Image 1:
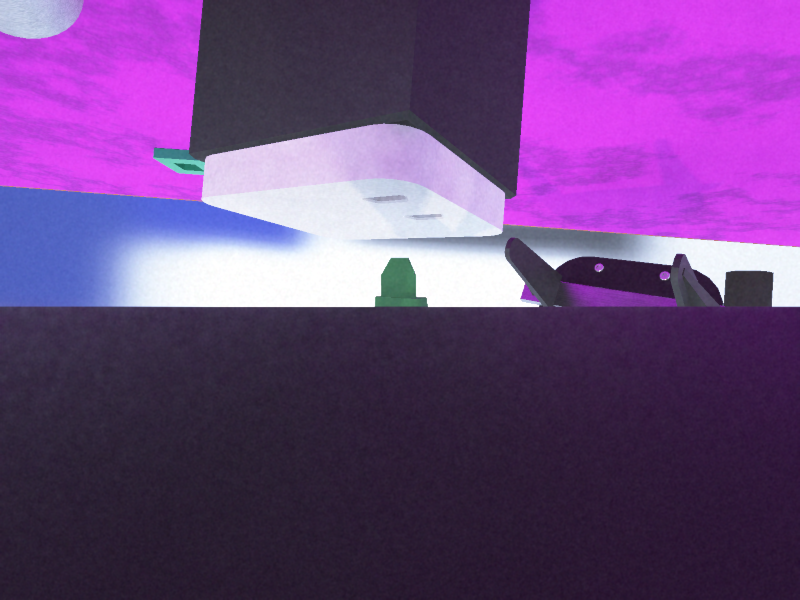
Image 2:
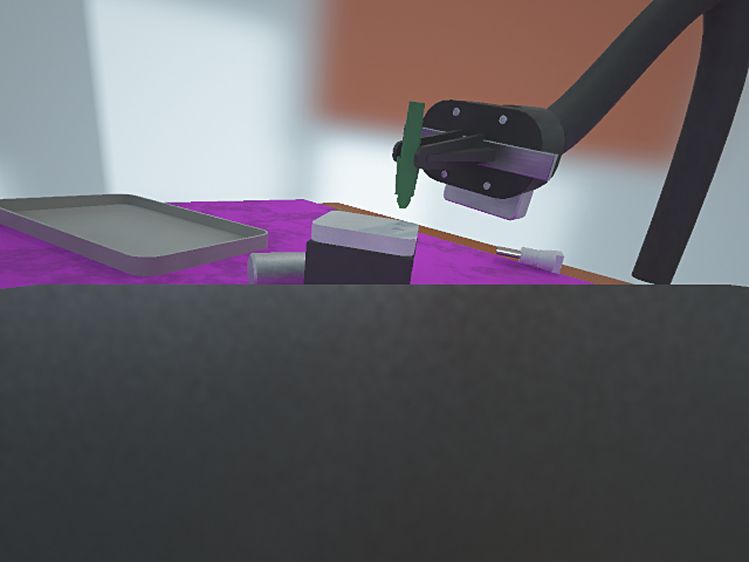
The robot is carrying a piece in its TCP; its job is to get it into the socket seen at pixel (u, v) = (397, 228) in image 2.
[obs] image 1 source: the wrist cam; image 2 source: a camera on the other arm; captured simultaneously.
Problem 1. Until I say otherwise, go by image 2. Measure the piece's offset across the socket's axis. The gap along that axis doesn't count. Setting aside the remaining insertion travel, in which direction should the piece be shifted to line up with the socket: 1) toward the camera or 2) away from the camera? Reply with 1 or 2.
1
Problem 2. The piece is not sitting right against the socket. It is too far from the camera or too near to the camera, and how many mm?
Too far from the camera, by 9.1 mm.
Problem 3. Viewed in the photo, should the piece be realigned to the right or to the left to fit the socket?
Left
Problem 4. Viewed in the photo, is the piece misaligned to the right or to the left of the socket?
Right
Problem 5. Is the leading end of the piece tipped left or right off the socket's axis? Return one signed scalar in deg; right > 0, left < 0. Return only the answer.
1
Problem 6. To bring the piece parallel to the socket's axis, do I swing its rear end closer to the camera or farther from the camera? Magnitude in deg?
farther, 9°
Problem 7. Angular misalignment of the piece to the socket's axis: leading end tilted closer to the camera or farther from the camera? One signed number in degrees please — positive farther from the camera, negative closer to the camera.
9
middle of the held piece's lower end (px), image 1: [400, 257]
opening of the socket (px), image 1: [425, 217]
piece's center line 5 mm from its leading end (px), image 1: [400, 282]
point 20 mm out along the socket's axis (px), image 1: [418, 308]
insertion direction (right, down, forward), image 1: [0.08, -1.00, 0.03]
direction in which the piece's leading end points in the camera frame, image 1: [0.00, -1.00, -0.10]
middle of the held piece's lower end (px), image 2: [402, 208]
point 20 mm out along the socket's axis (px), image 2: [403, 193]
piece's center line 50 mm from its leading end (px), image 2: [415, 115]
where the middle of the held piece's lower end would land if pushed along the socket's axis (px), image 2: [399, 225]
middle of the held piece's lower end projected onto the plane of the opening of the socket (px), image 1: [404, 207]
